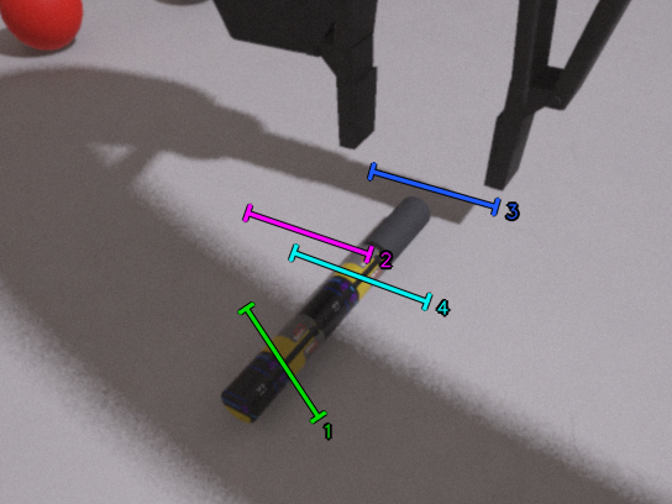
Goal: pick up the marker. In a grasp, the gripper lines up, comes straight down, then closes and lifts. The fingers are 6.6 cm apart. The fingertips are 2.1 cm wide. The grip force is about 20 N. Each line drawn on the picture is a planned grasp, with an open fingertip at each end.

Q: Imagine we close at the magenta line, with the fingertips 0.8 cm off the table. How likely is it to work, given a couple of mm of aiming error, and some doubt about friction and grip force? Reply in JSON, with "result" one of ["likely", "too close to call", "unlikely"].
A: {"result": "unlikely"}
